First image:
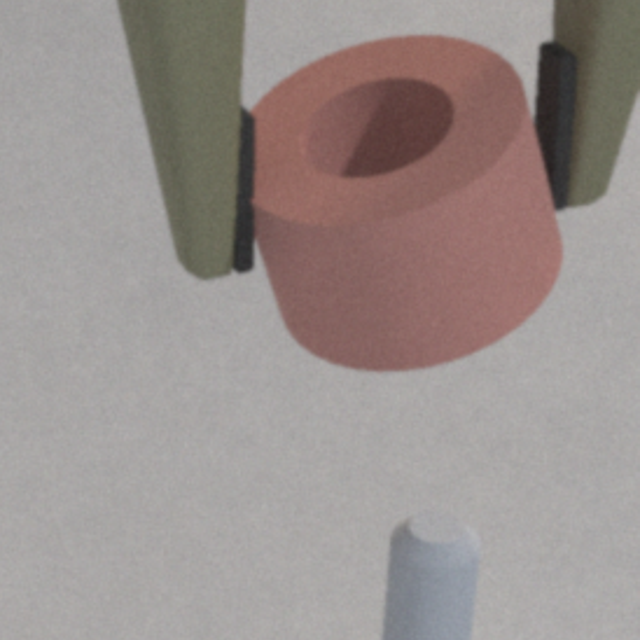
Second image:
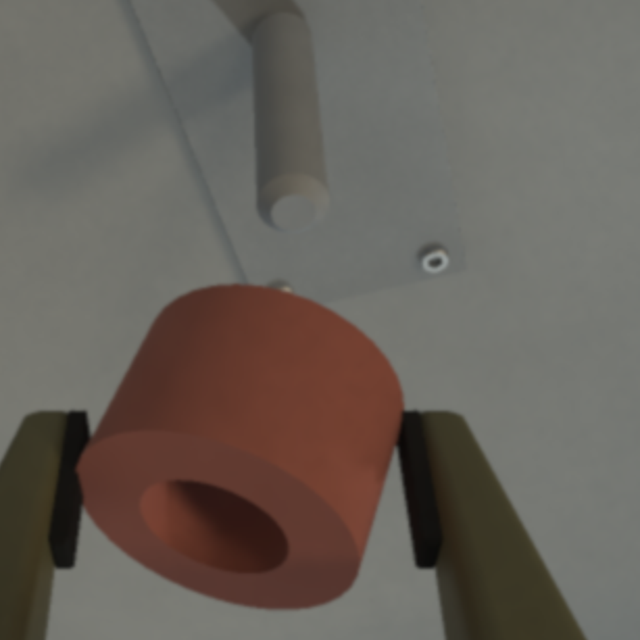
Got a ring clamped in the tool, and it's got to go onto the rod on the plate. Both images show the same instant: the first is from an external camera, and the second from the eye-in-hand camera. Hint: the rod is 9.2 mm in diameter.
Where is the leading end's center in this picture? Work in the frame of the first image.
[419, 275]

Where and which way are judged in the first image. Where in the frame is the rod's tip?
[437, 527]

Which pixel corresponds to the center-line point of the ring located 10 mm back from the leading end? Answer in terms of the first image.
[396, 197]

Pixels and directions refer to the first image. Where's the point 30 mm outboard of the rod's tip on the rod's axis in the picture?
[461, 276]

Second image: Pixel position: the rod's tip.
[293, 213]

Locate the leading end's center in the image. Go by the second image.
[272, 384]

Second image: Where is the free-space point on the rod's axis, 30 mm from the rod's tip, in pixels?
[305, 396]

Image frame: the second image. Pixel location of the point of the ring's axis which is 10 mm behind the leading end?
[242, 458]

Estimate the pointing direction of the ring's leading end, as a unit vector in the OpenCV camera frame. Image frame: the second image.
[0.32, -0.76, 0.57]

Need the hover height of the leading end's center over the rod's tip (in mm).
30

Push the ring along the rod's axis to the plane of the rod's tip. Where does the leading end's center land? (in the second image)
[265, 201]

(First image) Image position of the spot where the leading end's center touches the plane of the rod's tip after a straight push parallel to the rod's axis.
[397, 524]

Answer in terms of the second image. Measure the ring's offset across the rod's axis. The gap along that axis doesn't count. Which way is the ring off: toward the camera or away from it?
Toward the camera, 2 mm.

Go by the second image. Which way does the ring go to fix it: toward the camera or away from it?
Away from the camera, 2 mm.

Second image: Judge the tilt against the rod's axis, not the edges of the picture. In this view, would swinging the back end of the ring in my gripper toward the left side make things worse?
Yes
